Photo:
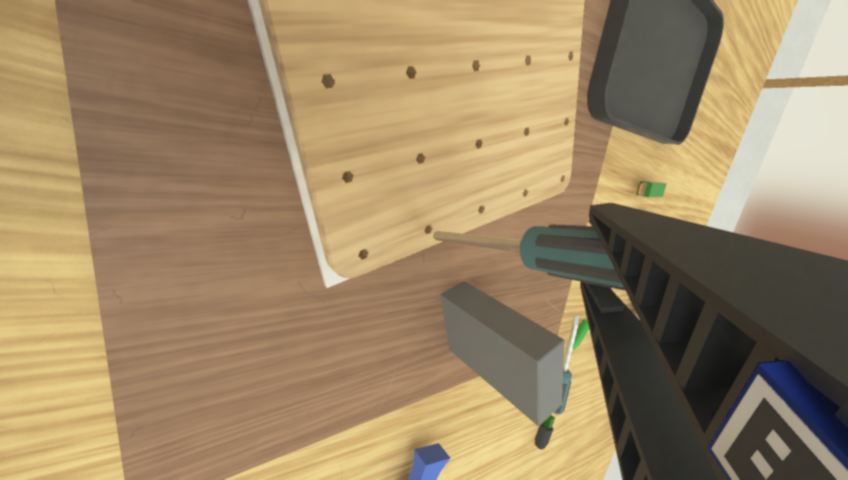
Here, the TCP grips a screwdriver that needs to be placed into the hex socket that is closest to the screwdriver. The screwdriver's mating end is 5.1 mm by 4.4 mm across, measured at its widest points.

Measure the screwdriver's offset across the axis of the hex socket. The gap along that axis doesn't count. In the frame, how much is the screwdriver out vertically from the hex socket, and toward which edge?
1.1 mm, toward the bottom edge

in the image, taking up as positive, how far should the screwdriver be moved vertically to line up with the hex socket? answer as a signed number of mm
+1.1 mm

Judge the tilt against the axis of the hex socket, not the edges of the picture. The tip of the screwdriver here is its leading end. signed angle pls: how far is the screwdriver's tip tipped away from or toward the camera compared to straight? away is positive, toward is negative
+9°

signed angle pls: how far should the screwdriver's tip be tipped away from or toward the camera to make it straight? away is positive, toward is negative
-9°

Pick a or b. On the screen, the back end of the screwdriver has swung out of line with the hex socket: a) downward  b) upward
b

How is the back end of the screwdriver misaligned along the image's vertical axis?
Tilted up

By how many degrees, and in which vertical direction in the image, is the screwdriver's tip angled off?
10° down
